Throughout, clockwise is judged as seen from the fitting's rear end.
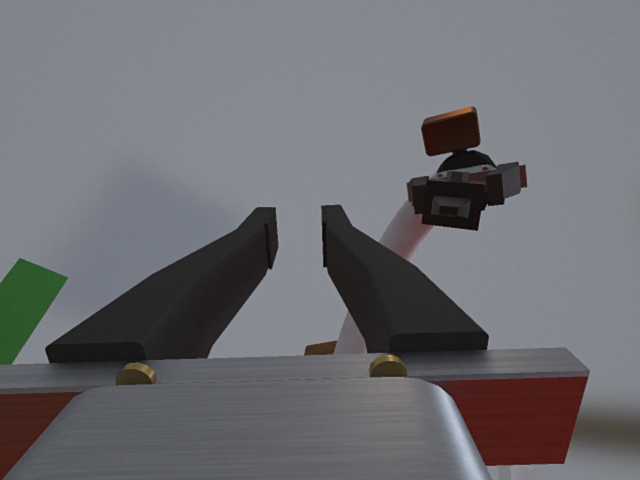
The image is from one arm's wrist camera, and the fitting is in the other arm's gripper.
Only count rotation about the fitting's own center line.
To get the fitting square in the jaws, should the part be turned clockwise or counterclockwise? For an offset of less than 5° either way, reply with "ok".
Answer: clockwise
